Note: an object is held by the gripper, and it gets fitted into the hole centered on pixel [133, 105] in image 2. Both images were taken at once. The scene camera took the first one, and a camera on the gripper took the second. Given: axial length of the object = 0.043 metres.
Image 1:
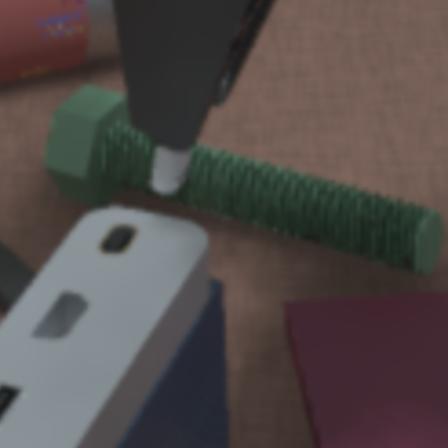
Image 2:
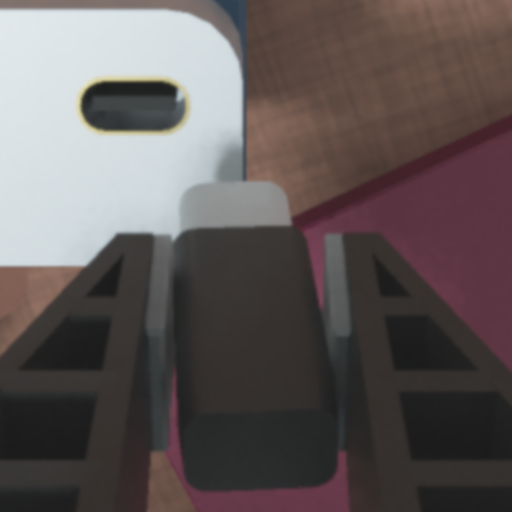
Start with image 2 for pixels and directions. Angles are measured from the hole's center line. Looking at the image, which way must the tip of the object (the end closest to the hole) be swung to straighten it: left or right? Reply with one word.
right

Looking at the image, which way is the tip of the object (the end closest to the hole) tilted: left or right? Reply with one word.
left

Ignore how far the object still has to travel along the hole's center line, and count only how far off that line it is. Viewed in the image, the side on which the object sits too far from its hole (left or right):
Right

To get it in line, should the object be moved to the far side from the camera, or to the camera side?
To the camera side, 6.8 mm.

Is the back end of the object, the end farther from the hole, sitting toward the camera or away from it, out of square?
Away from it

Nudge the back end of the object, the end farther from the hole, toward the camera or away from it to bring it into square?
Toward the camera
